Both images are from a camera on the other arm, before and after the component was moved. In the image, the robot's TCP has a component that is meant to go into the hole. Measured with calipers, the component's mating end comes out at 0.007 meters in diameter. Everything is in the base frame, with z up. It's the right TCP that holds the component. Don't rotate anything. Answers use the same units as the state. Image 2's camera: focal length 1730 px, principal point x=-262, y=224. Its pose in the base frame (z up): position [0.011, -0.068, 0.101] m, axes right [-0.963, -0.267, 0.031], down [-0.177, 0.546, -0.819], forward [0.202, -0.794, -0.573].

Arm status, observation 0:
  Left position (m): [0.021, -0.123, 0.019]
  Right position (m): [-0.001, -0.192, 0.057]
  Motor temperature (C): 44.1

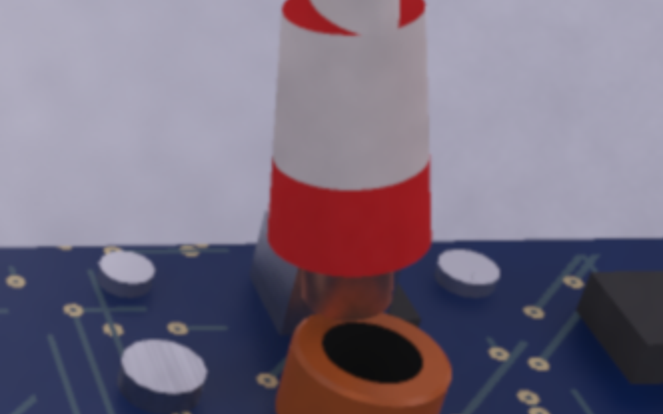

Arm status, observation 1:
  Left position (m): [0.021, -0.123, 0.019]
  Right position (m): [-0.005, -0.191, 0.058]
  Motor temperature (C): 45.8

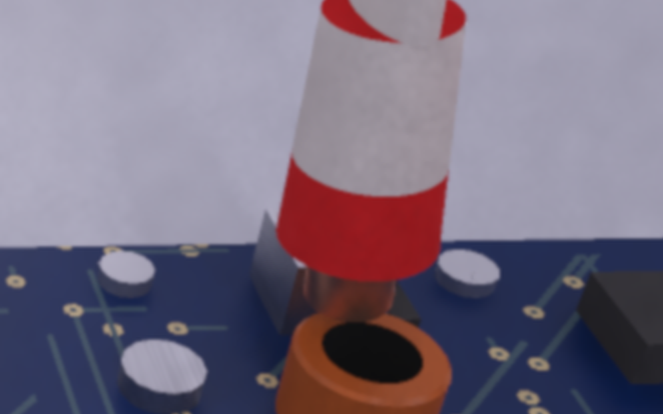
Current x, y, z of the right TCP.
[-0.005, -0.191, 0.058]

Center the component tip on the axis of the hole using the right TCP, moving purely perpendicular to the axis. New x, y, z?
[-0.007, -0.188, 0.058]
